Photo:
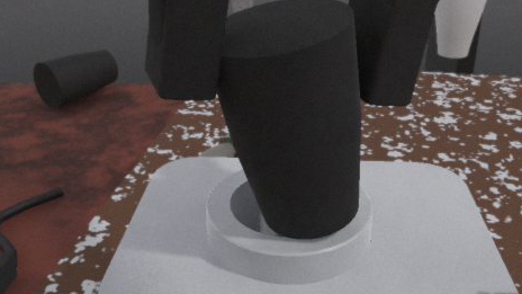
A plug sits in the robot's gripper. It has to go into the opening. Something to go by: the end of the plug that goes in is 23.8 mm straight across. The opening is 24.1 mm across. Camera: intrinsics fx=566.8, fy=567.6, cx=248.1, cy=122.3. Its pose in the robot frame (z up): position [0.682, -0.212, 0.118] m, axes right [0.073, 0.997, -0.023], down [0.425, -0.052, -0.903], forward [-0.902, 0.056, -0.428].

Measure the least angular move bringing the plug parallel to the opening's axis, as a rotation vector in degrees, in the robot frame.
[-11, -3, 0]
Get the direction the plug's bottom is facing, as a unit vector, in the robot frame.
[-0.06, 0.18, -0.98]
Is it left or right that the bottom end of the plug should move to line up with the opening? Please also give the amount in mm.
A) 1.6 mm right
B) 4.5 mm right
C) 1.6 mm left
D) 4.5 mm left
D
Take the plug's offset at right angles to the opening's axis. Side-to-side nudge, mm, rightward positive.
-4.5 mm
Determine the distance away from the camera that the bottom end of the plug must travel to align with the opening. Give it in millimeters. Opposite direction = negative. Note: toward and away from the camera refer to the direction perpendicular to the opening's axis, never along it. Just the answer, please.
+4.5
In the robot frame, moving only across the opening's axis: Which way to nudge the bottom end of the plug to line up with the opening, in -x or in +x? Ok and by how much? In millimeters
-x, 5.1 mm
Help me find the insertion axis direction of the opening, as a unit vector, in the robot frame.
[0.00, 0.00, -1.00]
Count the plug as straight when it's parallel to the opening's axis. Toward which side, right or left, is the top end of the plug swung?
left
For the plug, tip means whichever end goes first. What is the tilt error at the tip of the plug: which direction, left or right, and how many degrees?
Right, 10°
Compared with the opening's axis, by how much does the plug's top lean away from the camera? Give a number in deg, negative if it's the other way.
-5
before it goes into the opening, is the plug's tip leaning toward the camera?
no
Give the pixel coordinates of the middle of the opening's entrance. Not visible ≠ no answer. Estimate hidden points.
(288, 201)
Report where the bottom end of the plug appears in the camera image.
(310, 206)
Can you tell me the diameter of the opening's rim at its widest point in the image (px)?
118 px
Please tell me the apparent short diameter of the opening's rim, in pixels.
65 px
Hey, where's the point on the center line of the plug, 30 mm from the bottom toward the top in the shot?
(284, 69)
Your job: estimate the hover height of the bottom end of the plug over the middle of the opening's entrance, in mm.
1.9 mm
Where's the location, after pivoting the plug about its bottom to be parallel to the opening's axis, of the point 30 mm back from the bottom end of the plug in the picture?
(314, 61)
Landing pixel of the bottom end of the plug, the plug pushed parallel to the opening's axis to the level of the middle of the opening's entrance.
(310, 214)
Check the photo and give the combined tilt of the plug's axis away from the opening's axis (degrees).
11 degrees
